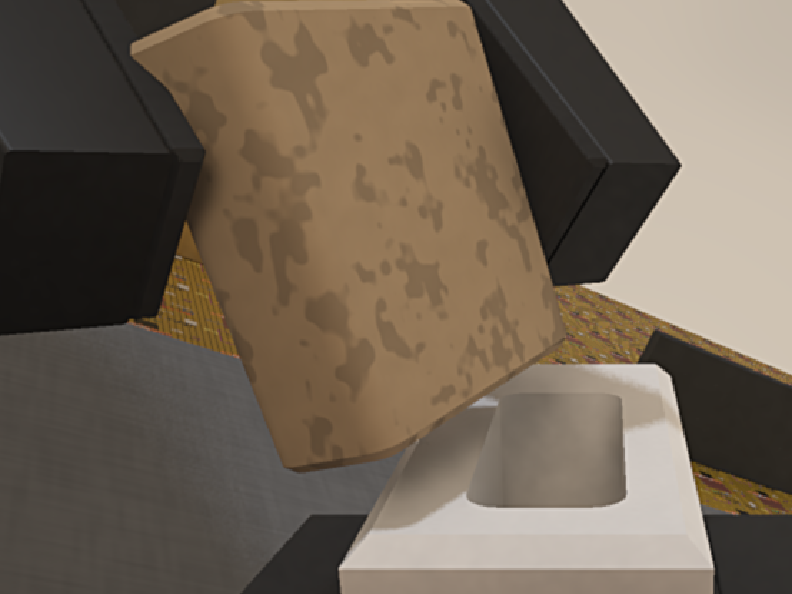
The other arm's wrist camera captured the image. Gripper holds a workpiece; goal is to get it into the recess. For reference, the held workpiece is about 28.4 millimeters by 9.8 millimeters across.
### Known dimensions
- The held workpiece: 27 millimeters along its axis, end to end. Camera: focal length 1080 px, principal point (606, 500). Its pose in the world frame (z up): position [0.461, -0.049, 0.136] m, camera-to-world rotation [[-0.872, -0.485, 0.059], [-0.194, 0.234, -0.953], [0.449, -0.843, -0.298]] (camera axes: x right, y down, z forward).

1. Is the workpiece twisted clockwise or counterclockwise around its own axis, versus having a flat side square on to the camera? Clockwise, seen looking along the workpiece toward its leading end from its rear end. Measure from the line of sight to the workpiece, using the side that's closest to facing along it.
clockwise

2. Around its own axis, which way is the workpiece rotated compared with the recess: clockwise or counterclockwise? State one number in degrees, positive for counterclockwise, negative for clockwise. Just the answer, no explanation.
-23.0

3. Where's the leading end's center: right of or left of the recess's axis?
left

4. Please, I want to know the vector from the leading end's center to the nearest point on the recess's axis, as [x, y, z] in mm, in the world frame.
[-6.1, -5.5, 3.7]

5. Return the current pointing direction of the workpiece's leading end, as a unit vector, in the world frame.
[-0.66, -0.13, -0.74]

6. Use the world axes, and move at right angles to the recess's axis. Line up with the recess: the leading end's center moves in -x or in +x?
-x

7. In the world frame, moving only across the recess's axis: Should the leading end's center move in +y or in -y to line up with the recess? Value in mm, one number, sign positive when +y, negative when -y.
-5.5

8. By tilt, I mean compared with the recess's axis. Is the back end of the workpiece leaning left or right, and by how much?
Left, 15.6°

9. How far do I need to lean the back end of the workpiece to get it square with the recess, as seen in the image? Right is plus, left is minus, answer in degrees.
15.6°

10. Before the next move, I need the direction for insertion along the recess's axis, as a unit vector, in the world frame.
[-0.43, -0.12, -0.89]

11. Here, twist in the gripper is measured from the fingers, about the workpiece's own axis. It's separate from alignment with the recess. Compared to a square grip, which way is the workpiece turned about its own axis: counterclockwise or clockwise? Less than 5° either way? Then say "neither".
counterclockwise

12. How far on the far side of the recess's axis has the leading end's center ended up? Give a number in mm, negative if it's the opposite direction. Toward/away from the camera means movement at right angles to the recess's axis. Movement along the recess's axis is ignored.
-3.2

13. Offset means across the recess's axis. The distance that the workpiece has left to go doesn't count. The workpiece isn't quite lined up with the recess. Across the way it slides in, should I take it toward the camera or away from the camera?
away

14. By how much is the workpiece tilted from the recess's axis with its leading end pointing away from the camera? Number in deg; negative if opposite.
-3.9

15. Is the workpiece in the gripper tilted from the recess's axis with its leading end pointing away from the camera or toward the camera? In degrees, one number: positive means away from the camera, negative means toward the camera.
-3.9

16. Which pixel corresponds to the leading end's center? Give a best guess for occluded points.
(443, 401)

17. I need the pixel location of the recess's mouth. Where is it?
(554, 441)

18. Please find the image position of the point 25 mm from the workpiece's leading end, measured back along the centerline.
(326, 55)

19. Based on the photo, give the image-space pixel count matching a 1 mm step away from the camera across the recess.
3.8

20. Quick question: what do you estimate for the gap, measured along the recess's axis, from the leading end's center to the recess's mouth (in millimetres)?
4.4 mm

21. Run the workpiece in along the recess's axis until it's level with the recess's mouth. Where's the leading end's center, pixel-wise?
(447, 456)

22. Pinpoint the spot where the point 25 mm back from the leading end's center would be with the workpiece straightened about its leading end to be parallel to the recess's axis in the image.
(424, 39)

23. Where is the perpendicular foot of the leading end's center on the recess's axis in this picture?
(553, 387)
